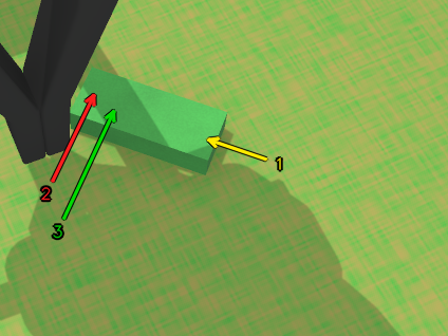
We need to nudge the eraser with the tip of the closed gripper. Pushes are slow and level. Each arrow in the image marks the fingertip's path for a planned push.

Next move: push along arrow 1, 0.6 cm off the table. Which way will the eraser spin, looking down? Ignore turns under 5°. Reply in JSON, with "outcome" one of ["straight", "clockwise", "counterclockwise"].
{"outcome": "straight"}
